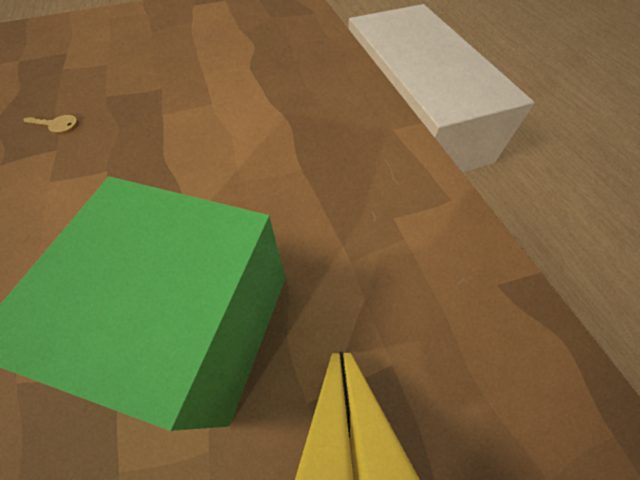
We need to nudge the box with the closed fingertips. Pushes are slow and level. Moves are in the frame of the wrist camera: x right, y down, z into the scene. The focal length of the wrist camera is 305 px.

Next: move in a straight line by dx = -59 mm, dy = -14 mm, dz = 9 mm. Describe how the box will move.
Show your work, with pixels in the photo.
The push goes from (341, 362) to (228, 329).
In the photo, it goes mostly left.
The center of mass is at (170, 304). Projected to the push's height, it's at (187, 317).
The push's line passes through the center of mass.
Pushing left, through the center of mass, slides it with almost no turn.
Answer: It slides along with almost no turn.
